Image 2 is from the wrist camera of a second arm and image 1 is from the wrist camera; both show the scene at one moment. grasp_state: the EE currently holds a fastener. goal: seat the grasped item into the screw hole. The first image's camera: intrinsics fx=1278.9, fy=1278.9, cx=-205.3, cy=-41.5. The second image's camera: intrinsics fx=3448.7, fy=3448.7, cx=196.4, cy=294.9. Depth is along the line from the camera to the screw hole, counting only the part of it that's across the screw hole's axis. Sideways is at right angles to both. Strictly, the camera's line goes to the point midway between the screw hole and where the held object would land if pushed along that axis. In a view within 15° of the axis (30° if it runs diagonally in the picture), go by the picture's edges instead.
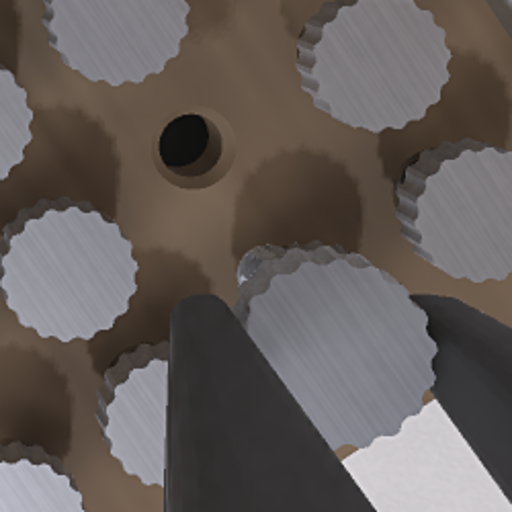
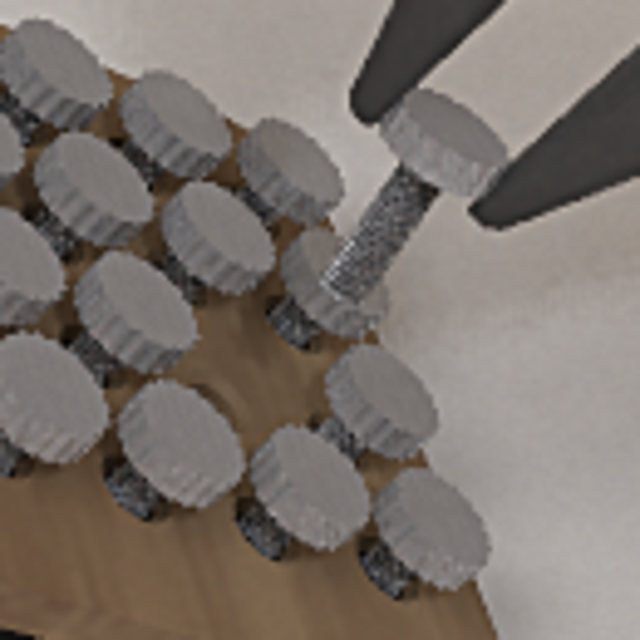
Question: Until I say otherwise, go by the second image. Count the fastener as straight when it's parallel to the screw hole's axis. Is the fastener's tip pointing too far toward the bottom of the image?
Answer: Yes
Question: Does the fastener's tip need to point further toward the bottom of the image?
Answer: No
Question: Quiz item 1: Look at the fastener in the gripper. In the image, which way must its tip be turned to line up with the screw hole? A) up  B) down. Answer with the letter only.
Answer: A
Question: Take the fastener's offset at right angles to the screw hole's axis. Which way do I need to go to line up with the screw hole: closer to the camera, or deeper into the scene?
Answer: Deeper into the scene.
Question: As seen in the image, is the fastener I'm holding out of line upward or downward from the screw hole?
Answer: downward
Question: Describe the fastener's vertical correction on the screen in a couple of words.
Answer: Move it up
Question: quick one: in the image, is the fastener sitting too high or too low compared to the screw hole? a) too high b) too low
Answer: b
